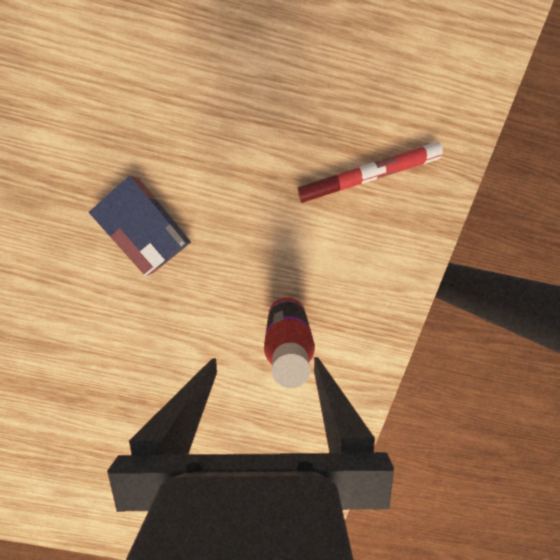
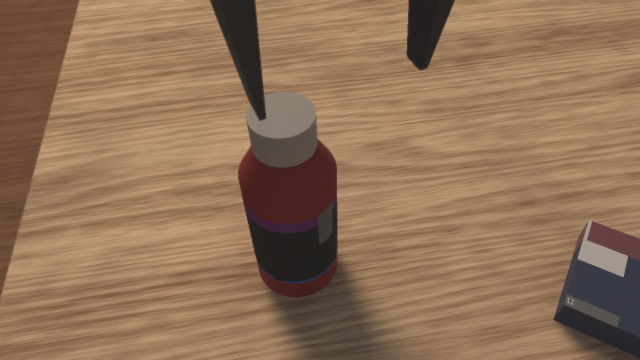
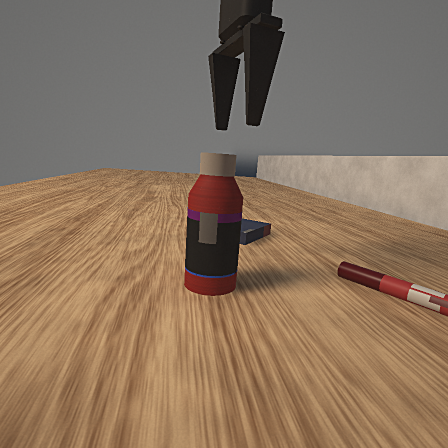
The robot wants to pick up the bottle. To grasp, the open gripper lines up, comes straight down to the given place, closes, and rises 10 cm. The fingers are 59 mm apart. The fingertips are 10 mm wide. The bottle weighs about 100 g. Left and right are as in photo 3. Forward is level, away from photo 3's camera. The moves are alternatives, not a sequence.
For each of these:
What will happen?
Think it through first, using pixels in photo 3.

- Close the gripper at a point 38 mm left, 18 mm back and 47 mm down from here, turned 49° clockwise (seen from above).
Open fingertips: (163, 184) and (203, 181)
Their height above the table: 84 mm
Way in: clear.
Between the pads: nothing. They close 2 mm to the side of it.
Answer: The fingers miss it, and close on air.

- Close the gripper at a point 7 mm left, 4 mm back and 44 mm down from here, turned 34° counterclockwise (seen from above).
Open fingertips: (195, 177) and (253, 184)
Their height above the table: 87 mm
Way in: clear.
The fingers overlap it by 22 mm from their tips.
They meet a corner or a slope.
That's too steep for friction to hold.
Answer: It slips out as the fingers close.
